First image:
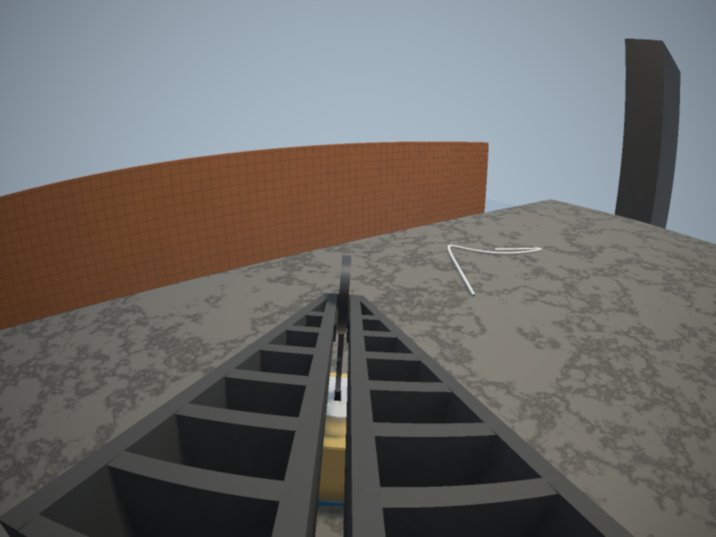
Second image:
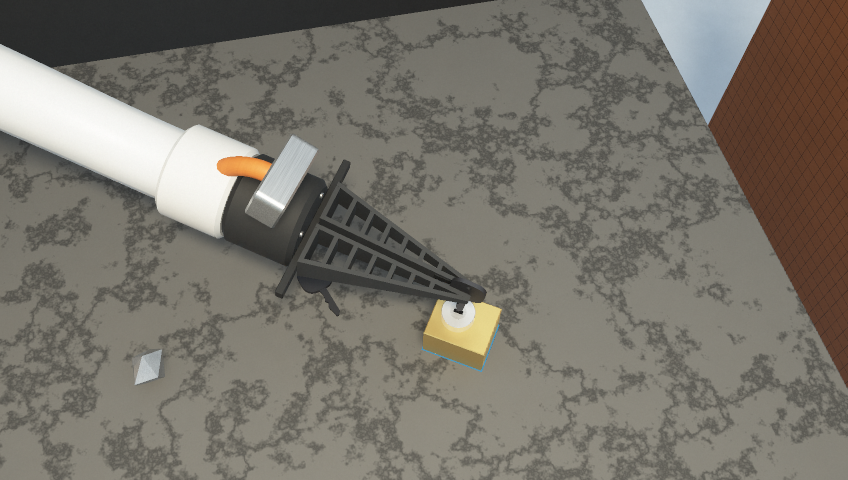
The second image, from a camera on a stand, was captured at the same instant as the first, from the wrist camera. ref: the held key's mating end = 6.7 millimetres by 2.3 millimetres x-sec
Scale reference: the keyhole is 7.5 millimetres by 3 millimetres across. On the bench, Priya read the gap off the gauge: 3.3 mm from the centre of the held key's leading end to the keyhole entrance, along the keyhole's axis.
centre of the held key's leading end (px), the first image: (337, 390)
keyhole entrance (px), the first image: (337, 395)
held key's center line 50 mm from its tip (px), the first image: (345, 271)
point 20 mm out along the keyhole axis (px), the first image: (341, 356)
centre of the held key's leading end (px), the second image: (457, 309)
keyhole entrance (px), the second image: (458, 311)
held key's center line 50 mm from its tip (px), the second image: (469, 286)
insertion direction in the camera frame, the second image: [-0.01, 0.43, 0.90]
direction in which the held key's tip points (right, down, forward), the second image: [-0.14, 0.40, 0.90]
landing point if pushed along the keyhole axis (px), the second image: (457, 311)
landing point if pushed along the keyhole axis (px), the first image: (337, 396)
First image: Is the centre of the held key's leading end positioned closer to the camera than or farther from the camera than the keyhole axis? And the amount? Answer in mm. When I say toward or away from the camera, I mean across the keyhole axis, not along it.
closer, 1 mm
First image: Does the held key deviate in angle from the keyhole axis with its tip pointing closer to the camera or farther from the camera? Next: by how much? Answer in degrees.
closer, 7 degrees
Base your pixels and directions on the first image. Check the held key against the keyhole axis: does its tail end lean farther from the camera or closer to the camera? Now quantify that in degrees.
farther, 7 degrees
